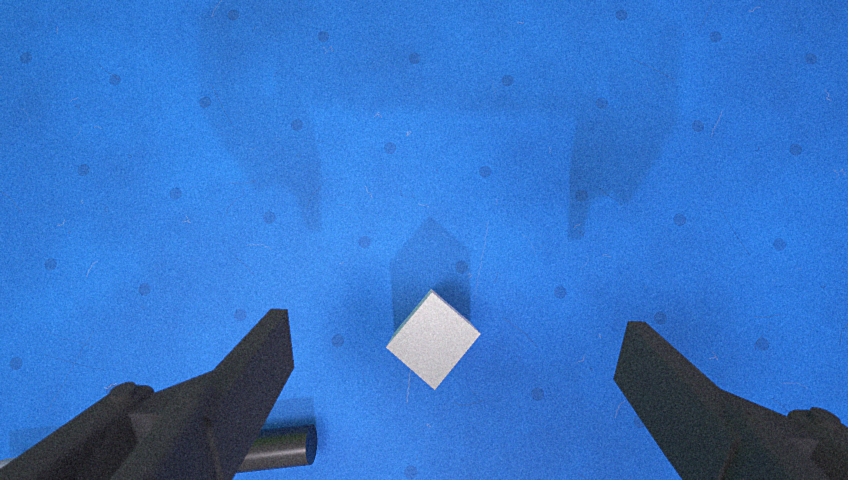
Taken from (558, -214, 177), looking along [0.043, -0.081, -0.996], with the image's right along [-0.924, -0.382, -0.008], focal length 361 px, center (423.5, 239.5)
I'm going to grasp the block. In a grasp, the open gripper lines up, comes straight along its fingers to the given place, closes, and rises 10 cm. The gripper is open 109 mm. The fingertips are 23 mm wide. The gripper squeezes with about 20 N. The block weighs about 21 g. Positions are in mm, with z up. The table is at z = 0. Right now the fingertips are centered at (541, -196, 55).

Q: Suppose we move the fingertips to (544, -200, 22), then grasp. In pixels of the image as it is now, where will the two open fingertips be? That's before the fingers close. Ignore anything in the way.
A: (317, 314) and (575, 322)

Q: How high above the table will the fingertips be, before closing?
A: 22 mm

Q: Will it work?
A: Yes.
